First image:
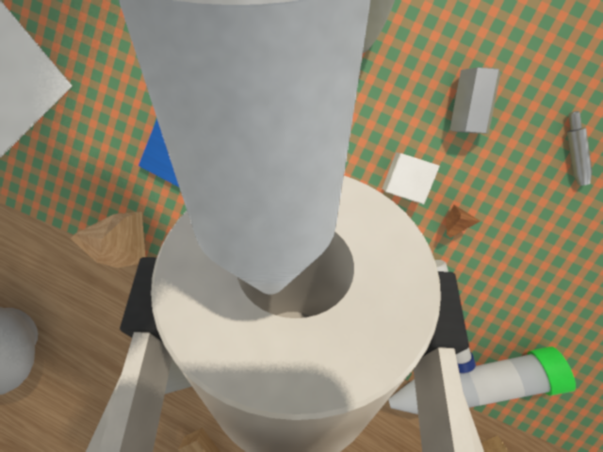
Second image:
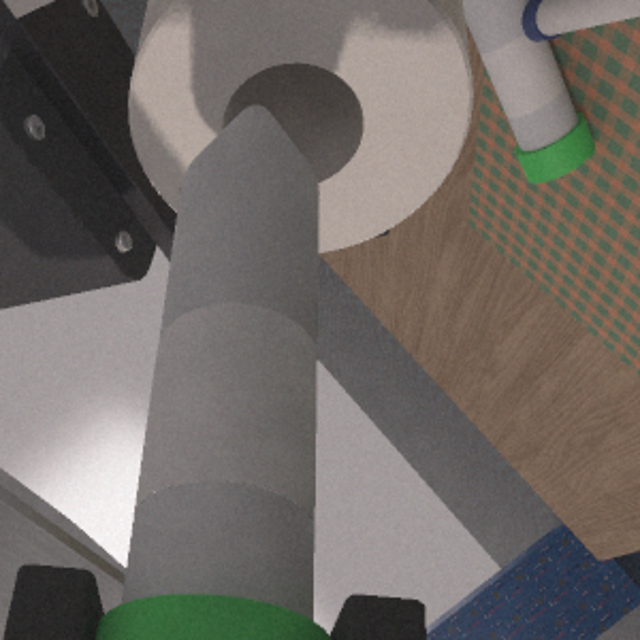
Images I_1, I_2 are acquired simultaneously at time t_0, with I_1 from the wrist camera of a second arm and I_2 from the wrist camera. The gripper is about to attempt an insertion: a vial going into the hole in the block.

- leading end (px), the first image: (270, 281)
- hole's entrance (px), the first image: (295, 262)
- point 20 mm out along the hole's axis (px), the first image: (297, 203)
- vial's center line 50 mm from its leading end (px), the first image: (252, 49)
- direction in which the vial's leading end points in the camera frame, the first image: [-0.01, 0.65, 0.76]
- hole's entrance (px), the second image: (292, 130)
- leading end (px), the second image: (255, 119)
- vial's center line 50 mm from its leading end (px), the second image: (240, 317)
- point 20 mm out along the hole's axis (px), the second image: (288, 202)
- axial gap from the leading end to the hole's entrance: 0.2 mm
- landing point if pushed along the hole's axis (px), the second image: (255, 119)
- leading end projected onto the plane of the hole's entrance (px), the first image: (271, 282)
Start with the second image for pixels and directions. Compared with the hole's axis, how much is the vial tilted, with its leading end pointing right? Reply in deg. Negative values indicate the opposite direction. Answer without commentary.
-0.4
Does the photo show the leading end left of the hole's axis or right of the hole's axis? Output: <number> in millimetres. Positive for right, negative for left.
-7.0
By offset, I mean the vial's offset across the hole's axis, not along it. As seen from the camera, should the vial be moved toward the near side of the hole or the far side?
far
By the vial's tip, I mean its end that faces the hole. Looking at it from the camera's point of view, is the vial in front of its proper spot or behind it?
front
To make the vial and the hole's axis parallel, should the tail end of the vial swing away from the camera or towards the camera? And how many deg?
away, 0.6°
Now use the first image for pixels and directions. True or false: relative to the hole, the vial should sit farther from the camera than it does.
True
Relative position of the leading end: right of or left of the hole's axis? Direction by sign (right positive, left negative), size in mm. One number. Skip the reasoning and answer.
-5.5
